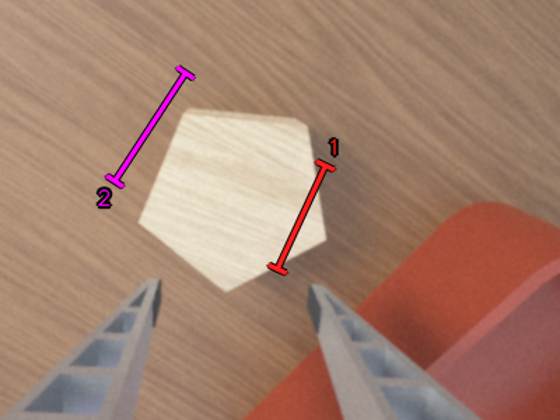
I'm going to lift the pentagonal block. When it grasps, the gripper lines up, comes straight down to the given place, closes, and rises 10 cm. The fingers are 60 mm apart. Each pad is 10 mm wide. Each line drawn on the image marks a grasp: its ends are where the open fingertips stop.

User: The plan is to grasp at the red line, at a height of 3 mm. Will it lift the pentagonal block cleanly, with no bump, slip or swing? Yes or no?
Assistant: No
